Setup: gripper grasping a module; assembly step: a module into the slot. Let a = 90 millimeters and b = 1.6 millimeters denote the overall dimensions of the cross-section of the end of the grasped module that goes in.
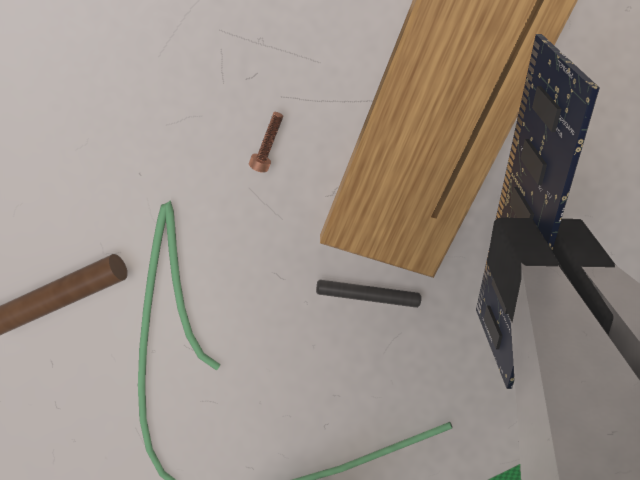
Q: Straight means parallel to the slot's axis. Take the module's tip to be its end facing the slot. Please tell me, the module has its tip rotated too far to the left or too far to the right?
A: Too far to the left.
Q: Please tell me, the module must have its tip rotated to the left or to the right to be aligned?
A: To the right.
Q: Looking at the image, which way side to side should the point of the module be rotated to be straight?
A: Right
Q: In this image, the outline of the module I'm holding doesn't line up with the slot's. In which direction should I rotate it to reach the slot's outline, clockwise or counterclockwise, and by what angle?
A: Clockwise, 18.3°.
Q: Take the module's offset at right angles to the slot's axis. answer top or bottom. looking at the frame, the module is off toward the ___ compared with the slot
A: bottom
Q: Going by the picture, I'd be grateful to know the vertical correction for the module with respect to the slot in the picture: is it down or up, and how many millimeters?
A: Up, 10 mm
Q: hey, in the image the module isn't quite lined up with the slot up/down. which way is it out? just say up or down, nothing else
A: down
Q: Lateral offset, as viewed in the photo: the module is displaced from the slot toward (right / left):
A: Left
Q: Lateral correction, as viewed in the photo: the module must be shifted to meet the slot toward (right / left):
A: Right
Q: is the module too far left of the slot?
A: yes
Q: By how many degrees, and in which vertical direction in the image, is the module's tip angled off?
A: 6.3° up
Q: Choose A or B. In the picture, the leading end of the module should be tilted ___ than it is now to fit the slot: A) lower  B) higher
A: A
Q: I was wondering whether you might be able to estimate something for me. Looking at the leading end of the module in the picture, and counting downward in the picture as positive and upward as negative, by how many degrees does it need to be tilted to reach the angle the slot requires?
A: +6.3°
